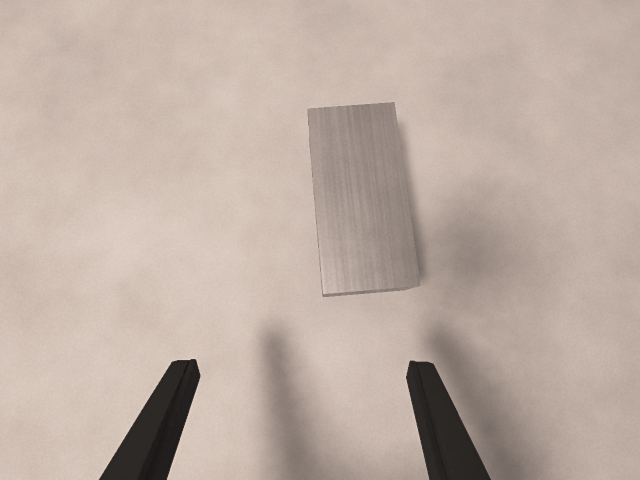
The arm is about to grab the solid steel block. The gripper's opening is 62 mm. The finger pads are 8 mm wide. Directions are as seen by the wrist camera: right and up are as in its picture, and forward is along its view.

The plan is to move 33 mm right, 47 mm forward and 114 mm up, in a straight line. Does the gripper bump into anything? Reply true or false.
false
